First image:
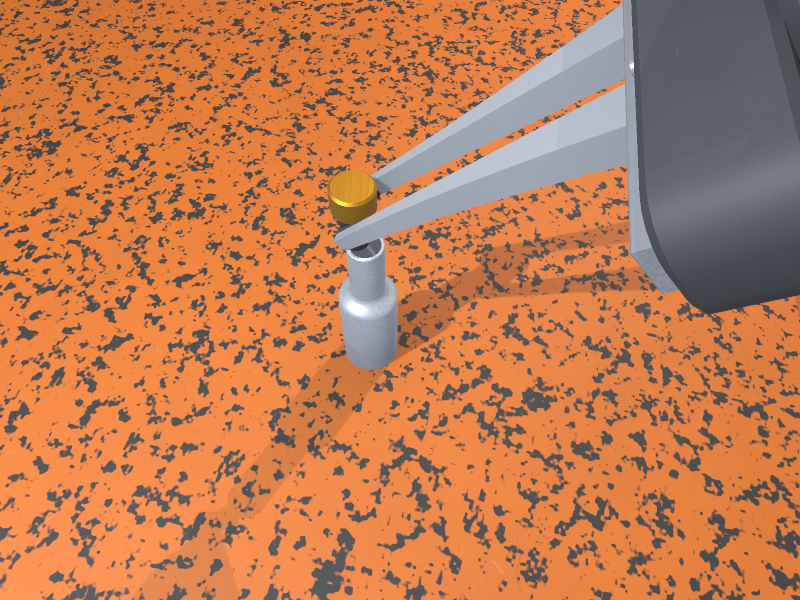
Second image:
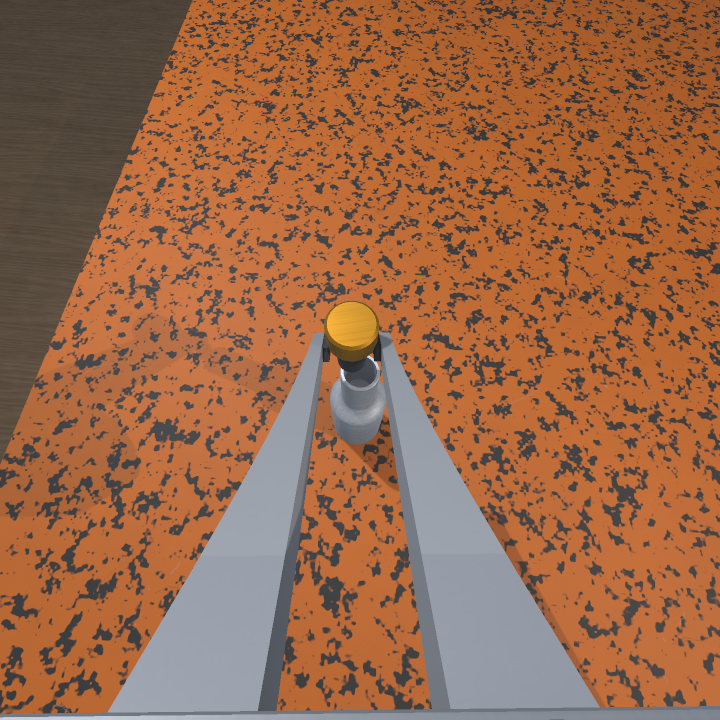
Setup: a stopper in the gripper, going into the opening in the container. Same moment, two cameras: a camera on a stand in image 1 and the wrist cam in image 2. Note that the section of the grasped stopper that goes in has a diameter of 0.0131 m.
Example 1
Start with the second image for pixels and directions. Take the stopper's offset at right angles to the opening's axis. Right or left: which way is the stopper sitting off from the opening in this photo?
left
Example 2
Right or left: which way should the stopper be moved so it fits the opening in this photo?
right
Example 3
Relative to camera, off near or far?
Far
